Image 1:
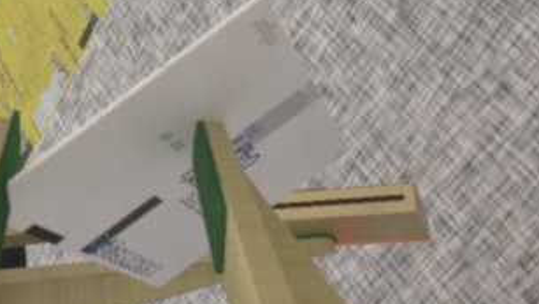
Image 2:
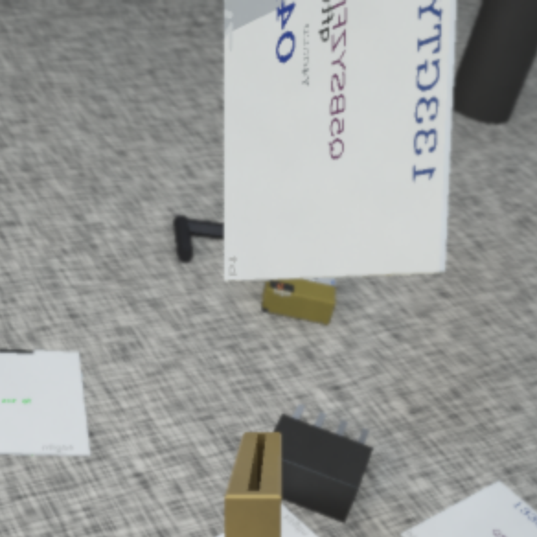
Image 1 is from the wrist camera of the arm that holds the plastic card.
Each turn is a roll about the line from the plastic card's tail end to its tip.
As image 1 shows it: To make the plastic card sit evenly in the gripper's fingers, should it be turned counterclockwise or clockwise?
Clockwise
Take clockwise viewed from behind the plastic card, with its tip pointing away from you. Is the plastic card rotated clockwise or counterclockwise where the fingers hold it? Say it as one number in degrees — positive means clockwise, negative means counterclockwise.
-32
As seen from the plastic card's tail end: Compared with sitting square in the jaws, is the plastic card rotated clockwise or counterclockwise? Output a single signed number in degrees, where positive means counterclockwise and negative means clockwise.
+32
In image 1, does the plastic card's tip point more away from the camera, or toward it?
Away
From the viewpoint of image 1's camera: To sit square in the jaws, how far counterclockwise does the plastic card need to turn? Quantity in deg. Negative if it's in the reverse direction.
-32
